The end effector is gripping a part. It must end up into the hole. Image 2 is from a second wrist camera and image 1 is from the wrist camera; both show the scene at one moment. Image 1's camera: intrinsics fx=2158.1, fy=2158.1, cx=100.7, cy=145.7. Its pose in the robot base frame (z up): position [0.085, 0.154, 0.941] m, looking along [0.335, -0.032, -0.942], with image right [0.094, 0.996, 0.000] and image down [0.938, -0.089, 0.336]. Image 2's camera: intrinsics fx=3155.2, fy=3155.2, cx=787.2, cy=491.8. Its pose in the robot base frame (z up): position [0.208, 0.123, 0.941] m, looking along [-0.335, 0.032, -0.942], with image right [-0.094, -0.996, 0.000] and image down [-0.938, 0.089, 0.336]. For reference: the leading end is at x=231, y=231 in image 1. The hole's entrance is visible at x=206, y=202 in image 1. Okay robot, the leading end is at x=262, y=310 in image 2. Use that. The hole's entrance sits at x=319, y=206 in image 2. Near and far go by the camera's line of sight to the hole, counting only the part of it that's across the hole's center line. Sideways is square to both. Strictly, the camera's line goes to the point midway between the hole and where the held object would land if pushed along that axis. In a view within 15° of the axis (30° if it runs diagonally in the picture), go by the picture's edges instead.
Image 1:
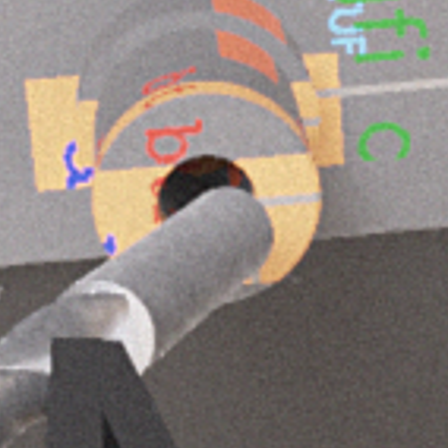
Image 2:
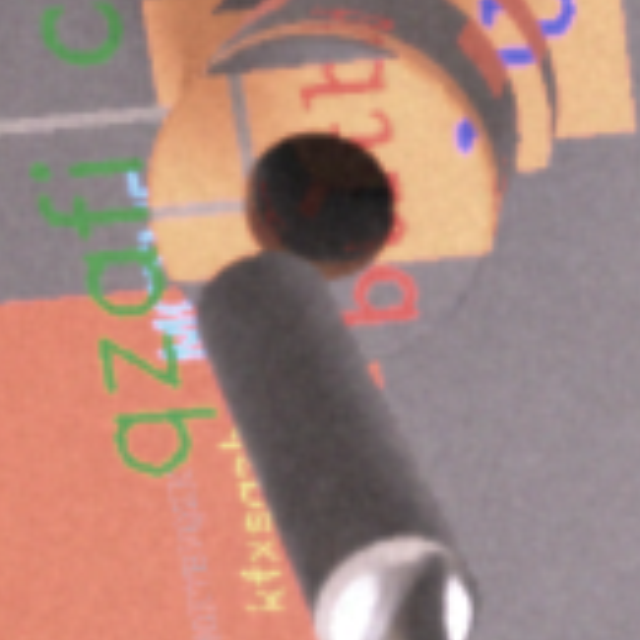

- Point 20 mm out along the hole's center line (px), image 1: x=217, y=284
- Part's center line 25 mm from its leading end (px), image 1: x=147, y=297
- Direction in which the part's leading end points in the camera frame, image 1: [0.32, -0.17, 0.93]
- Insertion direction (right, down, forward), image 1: [0.00, -0.34, 0.94]
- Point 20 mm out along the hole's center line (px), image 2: x=271, y=293
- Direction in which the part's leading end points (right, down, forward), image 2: [-0.32, -0.46, 0.83]
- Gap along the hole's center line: 14 mm
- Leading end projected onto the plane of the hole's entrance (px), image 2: x=297, y=247
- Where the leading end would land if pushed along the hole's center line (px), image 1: x=223, y=176
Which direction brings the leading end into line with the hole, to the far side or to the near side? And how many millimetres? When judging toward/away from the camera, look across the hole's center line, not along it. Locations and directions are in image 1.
2 mm to the far side
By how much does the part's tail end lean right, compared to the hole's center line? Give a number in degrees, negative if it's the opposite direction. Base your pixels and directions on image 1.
-17
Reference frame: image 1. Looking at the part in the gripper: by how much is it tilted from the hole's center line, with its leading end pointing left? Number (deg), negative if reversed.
-17
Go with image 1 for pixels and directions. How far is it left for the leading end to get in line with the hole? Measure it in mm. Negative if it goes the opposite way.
+2
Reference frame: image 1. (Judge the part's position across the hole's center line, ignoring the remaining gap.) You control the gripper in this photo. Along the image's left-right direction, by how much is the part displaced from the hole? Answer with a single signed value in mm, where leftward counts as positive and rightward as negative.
-2 mm
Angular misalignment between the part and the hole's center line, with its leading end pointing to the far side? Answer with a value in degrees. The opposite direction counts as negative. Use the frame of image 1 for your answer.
+12
